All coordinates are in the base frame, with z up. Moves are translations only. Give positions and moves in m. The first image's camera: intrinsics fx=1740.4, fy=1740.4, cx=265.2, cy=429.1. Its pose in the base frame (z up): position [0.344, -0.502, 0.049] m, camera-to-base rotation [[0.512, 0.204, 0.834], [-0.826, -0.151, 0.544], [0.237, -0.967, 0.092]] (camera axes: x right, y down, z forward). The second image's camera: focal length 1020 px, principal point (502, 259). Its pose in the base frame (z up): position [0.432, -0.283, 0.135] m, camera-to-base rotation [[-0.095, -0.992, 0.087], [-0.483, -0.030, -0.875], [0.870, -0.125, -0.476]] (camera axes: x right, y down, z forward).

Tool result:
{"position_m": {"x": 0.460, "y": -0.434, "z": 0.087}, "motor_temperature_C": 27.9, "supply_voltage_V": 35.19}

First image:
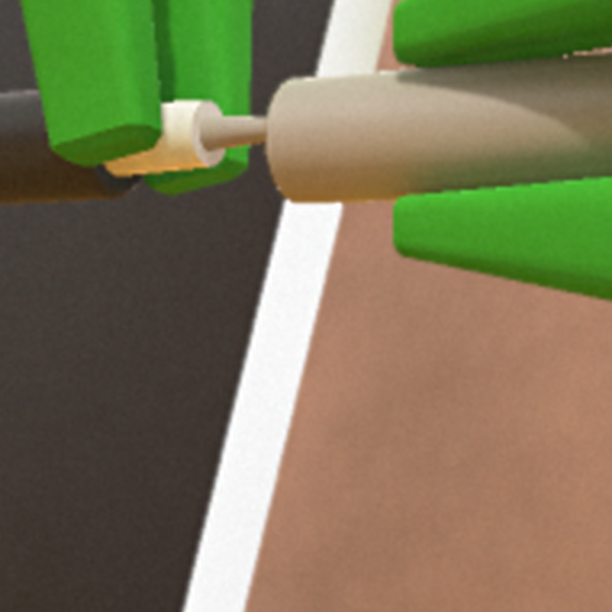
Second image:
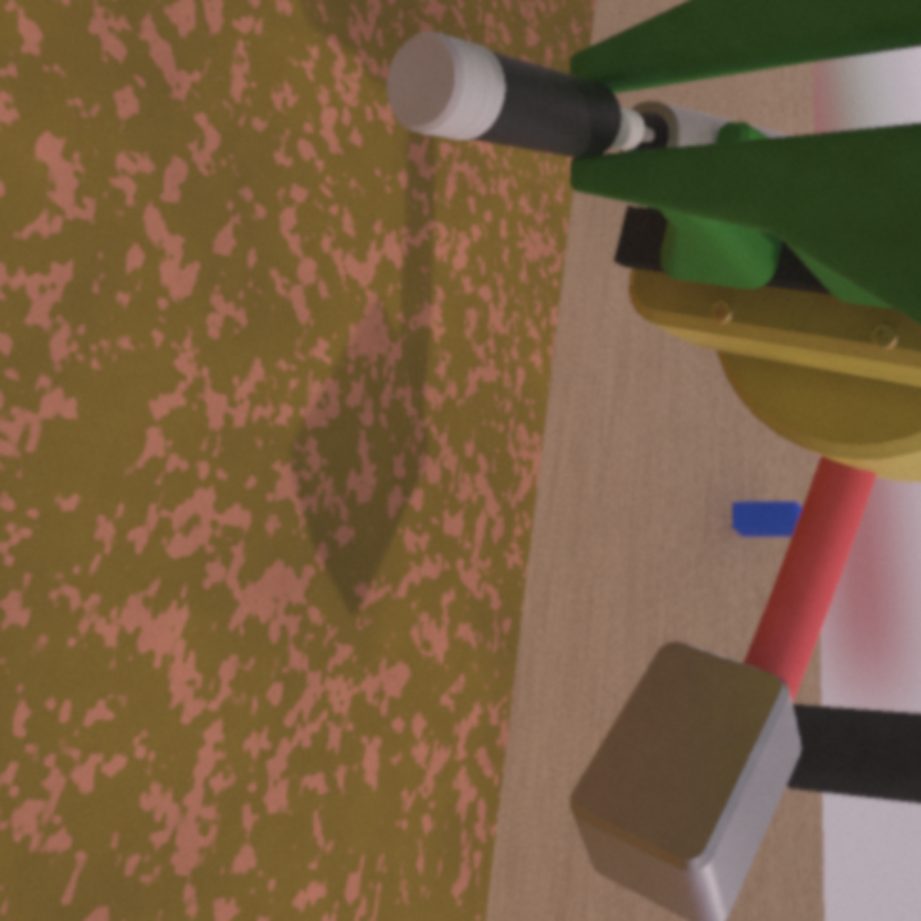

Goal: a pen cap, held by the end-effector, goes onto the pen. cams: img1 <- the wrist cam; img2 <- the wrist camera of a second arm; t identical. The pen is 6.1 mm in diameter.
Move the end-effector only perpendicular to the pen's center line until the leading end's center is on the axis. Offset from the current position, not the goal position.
{"x": 0.000, "y": 0.000, "z": 0.001}
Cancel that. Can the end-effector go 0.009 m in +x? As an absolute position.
{"x": 0.469, "y": -0.434, "z": 0.087}
